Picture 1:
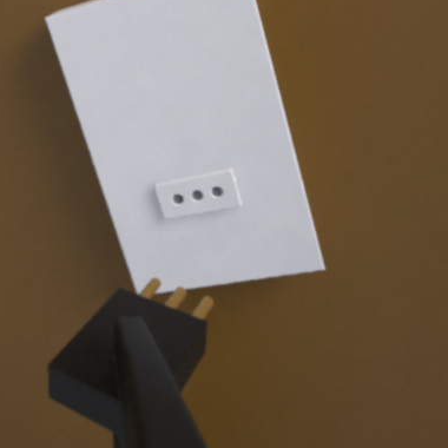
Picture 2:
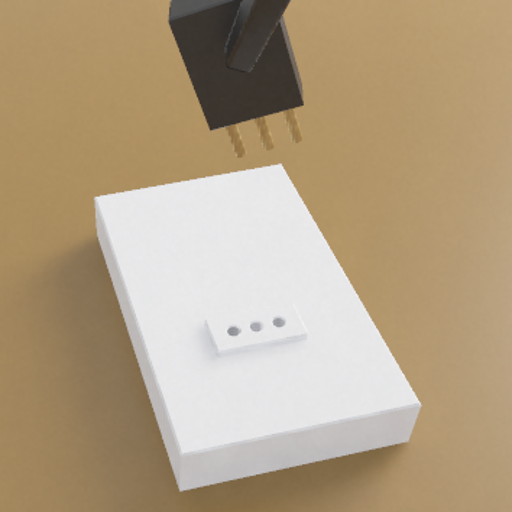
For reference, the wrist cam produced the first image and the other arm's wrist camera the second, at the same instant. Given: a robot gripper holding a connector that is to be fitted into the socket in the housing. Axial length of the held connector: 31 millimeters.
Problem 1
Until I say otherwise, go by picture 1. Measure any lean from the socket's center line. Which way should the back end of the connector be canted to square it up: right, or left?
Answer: It should be canted right.
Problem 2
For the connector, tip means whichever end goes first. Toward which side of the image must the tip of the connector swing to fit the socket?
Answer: Left
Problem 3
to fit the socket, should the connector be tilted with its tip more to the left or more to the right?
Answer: left
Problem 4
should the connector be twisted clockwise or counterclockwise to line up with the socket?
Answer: counterclockwise
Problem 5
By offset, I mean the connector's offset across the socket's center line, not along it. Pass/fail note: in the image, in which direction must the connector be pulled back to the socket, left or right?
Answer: Right
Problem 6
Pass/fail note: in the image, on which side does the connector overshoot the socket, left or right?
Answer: Left
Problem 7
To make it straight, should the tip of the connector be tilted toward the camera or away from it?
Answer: The tip should be tilted 2° away from the camera.
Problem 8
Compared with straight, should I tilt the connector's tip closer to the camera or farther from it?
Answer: Farther from the camera.
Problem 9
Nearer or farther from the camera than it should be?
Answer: nearer
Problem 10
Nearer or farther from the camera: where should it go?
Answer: farther
